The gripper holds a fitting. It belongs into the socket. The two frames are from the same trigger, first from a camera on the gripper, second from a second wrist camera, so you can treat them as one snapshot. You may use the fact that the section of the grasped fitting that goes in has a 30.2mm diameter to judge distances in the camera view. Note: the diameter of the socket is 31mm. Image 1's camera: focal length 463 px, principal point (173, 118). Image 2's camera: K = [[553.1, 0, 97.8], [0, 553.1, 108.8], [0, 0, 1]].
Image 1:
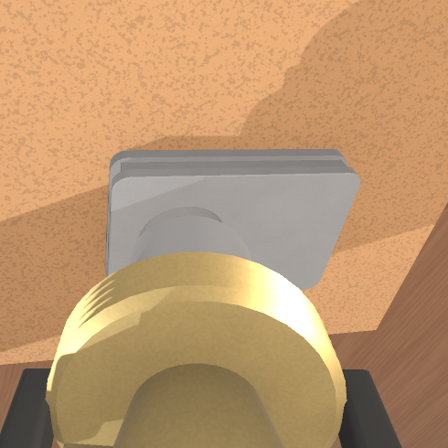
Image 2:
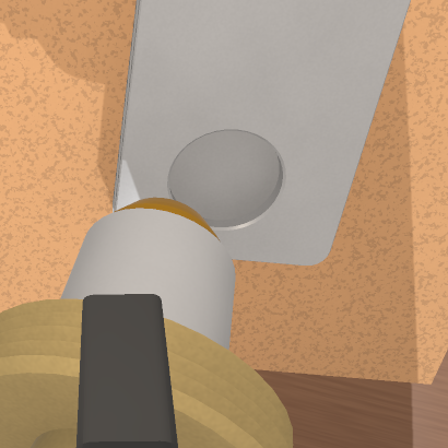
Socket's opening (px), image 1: (181, 239)
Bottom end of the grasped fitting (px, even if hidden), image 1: (188, 248)
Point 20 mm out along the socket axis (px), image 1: (192, 285)
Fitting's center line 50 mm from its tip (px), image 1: (194, 392)
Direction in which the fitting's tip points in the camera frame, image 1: [0.00, -0.32, 0.95]
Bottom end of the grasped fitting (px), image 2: (164, 232)
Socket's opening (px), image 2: (226, 182)
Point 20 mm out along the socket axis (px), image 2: (241, 225)
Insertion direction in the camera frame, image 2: [0.02, -0.41, 0.91]
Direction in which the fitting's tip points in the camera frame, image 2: [0.27, -0.54, 0.80]
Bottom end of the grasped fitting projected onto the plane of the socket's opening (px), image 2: (158, 187)
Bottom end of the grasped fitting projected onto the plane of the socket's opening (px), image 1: (177, 202)
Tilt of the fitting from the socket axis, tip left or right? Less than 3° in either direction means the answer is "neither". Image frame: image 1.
Right
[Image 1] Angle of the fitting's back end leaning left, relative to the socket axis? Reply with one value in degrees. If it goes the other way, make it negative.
6.6
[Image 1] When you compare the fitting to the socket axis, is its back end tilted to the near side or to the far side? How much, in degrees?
Near side, 16.0°
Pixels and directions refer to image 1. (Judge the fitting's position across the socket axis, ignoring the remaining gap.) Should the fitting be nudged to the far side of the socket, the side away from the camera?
Yes
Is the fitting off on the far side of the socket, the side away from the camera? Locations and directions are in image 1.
No
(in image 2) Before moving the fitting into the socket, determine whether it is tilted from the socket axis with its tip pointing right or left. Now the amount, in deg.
Right, 16.3°
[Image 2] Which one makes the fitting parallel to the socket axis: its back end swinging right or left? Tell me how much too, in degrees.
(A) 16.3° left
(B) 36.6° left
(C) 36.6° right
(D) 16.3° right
D
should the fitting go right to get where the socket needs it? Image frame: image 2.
yes
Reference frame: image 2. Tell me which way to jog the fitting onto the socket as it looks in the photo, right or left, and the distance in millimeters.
Right, 18.4 millimeters
